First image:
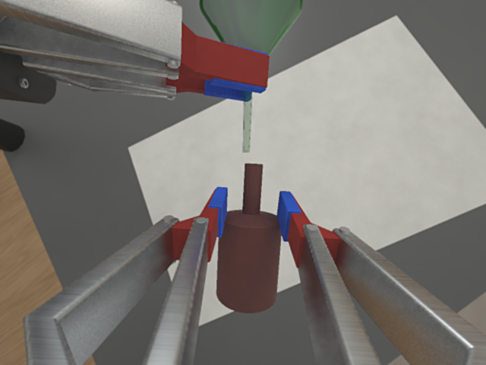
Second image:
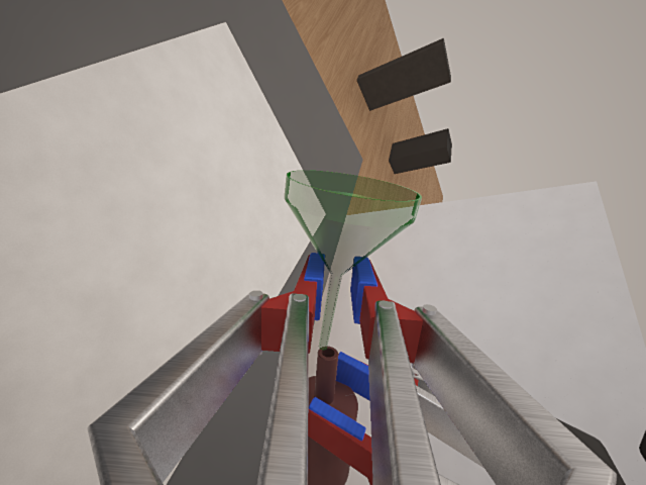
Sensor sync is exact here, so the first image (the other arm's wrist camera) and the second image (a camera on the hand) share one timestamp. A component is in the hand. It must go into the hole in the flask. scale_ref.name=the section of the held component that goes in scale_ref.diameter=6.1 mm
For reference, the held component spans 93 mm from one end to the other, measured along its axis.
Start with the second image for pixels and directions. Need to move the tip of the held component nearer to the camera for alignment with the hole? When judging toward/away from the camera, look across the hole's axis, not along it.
no

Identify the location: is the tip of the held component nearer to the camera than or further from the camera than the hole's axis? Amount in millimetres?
4.8 mm nearer

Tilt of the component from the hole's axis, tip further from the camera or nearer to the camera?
further

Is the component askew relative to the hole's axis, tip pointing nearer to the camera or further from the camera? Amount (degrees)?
3 deg further

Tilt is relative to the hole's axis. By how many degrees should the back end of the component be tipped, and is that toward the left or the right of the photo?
5°, toward the left.

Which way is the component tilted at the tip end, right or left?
Left
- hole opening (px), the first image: [253, 163]
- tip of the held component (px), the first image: [246, 152]
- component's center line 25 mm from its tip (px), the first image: [247, 113]
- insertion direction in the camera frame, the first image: [-0.05, 0.99, 0.13]
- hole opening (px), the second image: [328, 352]
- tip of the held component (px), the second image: [322, 347]
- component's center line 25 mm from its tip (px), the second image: [329, 310]
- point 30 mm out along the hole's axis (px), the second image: [332, 308]
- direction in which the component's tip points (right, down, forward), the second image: [-0.15, 0.92, 0.37]
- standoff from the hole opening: 7.3 mm
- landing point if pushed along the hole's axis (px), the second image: [321, 357]
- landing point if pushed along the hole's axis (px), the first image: [245, 163]

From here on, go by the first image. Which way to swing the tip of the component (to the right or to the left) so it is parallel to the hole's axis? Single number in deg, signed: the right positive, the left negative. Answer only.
-1

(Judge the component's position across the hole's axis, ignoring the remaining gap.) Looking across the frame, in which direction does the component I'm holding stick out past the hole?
To the left.

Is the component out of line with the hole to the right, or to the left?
left
